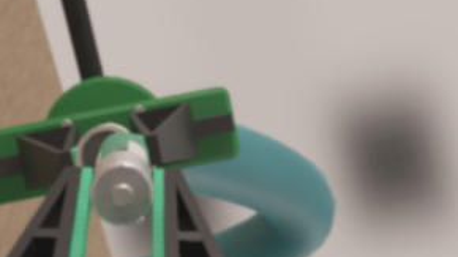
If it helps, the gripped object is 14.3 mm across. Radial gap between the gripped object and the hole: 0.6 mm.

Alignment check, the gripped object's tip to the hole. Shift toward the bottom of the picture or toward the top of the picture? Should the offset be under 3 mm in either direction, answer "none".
none

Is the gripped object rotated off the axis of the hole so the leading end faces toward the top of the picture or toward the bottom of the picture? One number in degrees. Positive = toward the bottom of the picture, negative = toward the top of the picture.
-7

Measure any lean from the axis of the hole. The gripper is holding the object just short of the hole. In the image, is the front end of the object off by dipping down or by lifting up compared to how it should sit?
up
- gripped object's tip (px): (123, 156)
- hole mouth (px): (107, 156)
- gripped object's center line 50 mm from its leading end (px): (122, 195)
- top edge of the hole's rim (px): (107, 130)
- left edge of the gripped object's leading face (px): (98, 156)
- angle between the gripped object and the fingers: 24°
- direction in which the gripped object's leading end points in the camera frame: [-0.02, -0.15, 0.99]

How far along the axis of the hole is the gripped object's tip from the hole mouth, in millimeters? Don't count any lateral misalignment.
Hard to tell when looking along the axis: probably 0 to 16 mm. A look from the side would help.
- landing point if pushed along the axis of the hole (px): (123, 155)
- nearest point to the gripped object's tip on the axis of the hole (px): (107, 157)
